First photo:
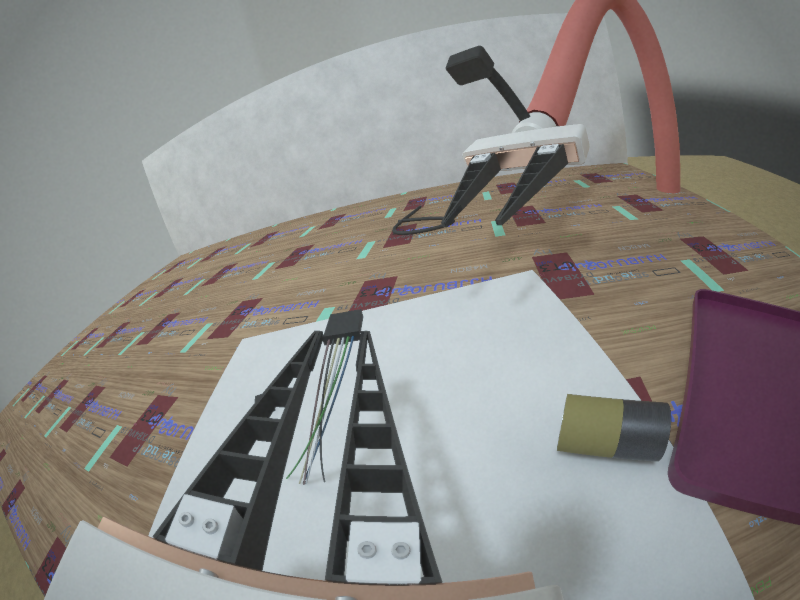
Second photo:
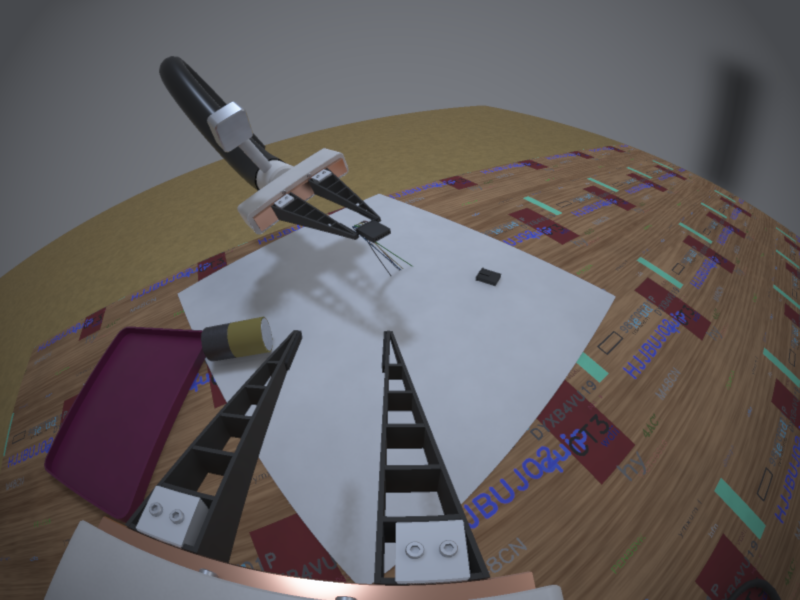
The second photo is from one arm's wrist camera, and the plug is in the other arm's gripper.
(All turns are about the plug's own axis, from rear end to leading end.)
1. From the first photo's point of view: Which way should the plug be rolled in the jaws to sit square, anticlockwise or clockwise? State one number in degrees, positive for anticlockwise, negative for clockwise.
-11
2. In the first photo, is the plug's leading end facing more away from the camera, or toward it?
away
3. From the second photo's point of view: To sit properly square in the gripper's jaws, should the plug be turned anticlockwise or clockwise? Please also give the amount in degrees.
11 degrees anticlockwise
